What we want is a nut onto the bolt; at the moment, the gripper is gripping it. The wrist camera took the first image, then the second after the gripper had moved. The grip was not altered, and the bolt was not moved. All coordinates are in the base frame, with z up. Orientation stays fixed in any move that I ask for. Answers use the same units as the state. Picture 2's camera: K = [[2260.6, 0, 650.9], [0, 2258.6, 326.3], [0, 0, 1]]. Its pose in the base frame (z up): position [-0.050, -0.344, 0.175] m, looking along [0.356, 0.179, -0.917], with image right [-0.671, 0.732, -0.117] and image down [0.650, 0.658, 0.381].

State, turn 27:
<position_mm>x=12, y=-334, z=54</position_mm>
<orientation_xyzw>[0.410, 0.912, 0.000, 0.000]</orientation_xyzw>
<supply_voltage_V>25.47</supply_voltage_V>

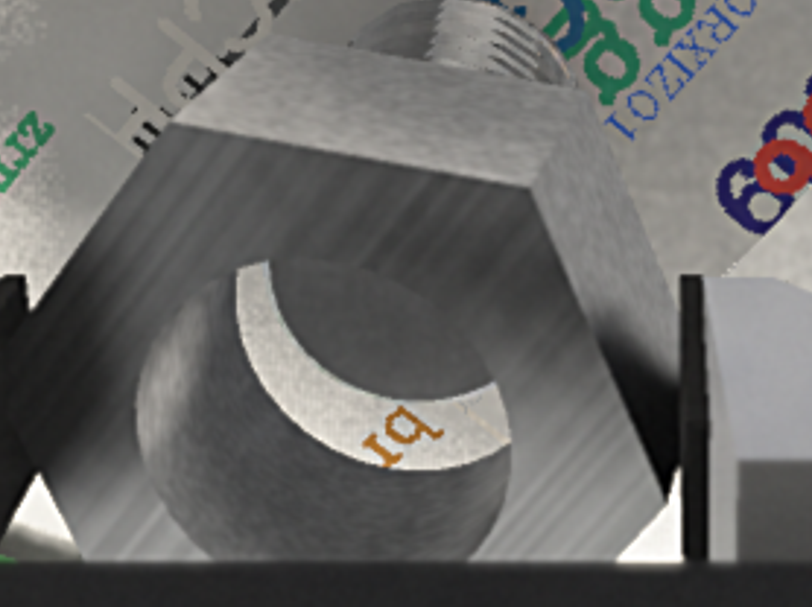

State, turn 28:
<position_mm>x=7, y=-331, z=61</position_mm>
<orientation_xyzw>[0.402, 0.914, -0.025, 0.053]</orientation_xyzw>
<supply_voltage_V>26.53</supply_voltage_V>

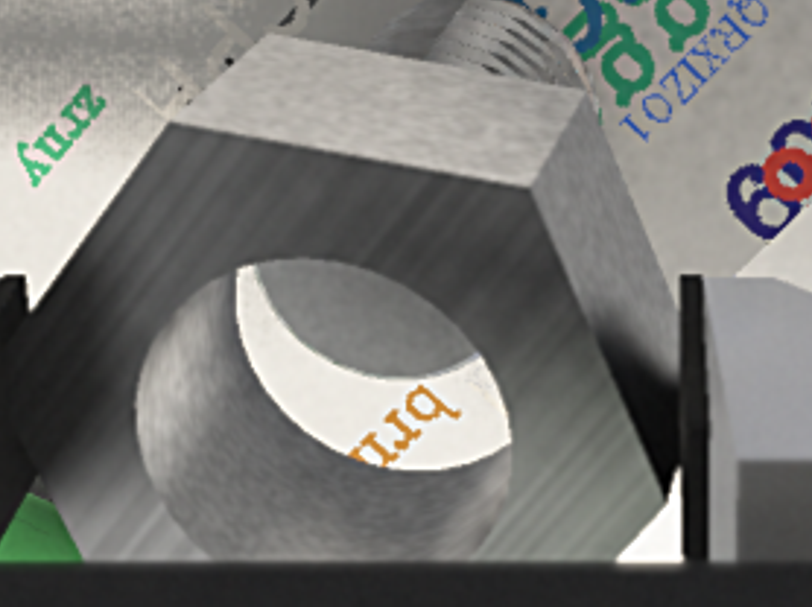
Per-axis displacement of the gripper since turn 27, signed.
x=-5, y=3, z=7
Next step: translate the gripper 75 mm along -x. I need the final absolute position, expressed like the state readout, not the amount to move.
x=-68, y=-331, z=61
